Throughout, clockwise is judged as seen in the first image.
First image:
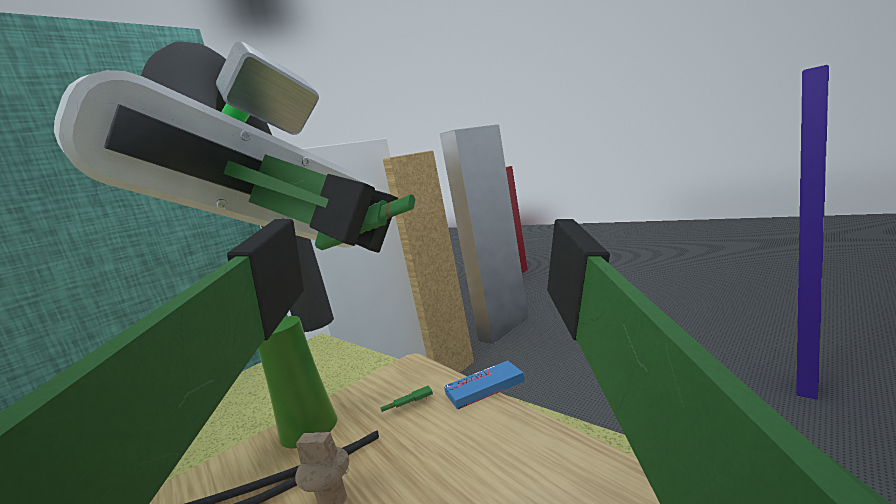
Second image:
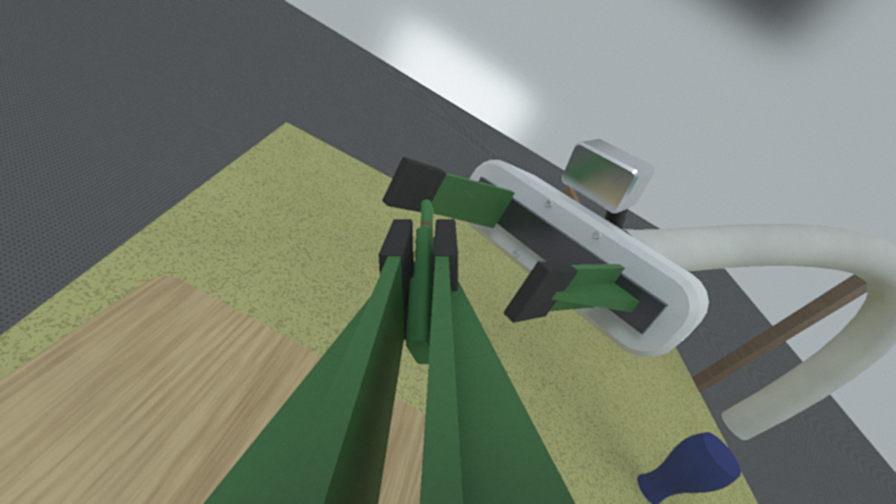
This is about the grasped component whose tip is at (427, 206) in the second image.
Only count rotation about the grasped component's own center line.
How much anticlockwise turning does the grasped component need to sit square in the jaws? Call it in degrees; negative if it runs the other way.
13
